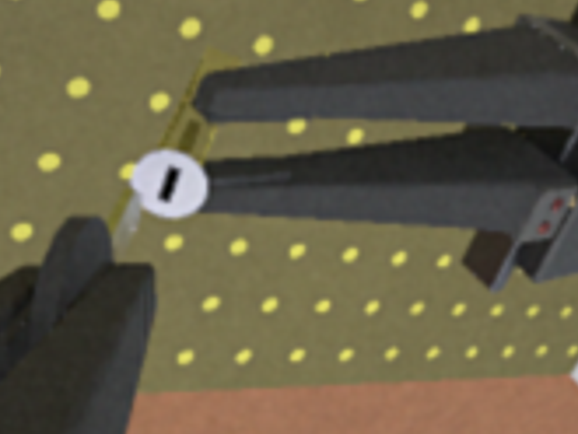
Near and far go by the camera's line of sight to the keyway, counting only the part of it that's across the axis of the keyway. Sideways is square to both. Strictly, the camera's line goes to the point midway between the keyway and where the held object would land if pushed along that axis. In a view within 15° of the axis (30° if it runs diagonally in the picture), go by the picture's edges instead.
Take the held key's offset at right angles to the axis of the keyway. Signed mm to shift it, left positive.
-4 mm
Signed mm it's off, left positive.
4 mm
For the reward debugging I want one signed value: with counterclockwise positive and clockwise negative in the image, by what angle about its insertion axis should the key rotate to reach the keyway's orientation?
-19°
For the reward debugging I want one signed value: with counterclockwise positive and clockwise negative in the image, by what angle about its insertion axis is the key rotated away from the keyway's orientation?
19°
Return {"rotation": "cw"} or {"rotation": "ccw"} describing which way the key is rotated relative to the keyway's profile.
{"rotation": "ccw"}
